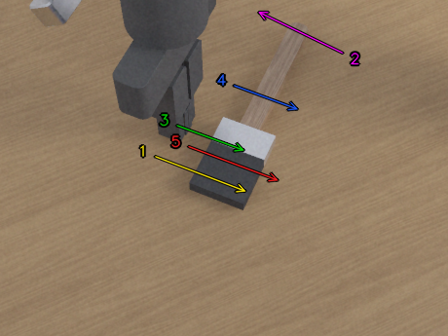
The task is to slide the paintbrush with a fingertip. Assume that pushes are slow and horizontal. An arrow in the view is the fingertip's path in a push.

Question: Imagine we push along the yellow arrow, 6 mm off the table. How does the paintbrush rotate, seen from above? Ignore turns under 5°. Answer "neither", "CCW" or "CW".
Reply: CCW
